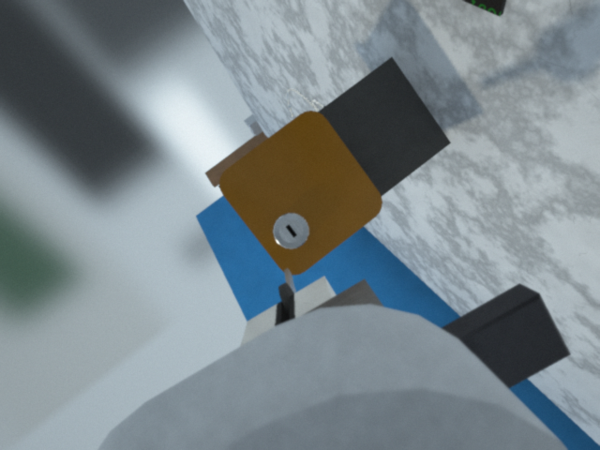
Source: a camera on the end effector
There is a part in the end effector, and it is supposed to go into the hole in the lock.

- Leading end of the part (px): (288, 272)
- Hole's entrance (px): (291, 231)
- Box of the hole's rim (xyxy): [285, 224, 297, 237]
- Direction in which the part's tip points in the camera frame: [-0.09, -0.19, 0.98]
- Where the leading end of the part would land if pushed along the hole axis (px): (287, 268)
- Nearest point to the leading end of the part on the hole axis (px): (293, 232)

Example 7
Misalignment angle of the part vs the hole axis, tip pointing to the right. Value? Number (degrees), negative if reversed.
1

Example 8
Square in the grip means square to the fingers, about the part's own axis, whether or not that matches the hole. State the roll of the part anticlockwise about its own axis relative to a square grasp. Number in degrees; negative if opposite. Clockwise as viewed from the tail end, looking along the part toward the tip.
-2

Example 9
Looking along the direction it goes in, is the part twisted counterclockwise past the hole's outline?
No.

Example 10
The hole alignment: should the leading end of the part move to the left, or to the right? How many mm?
Right, 2.2 mm

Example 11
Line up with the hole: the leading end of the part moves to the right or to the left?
Right

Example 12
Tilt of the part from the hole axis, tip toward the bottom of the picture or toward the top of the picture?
Up

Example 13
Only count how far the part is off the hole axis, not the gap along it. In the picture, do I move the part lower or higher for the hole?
Move it higher in the picture.

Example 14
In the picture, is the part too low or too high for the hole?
It's too low in the picture.
